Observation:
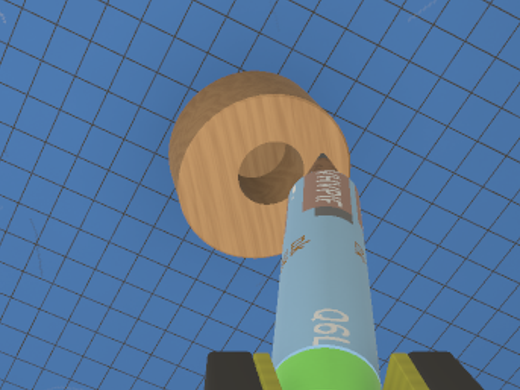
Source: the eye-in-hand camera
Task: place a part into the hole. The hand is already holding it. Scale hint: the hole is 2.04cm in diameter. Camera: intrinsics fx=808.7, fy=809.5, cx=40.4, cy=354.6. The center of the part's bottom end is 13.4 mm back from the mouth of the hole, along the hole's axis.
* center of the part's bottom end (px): [322, 155]
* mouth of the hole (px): [270, 173]
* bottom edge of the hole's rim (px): [266, 204]
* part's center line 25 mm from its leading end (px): [322, 183]
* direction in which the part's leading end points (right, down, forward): [0.28, -0.50, 0.82]
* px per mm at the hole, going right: 3.2
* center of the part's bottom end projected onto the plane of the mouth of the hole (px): [311, 142]
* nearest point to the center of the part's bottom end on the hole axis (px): [279, 187]
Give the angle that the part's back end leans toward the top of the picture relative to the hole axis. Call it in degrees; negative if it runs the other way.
0
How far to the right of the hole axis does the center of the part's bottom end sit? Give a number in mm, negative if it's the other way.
11
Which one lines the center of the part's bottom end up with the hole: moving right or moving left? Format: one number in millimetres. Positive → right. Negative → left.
-11
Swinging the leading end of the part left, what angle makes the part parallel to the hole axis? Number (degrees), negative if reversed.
14
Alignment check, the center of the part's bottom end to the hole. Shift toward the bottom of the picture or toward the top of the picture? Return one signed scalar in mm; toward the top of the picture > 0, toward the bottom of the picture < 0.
-10
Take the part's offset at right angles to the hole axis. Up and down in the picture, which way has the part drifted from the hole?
Up
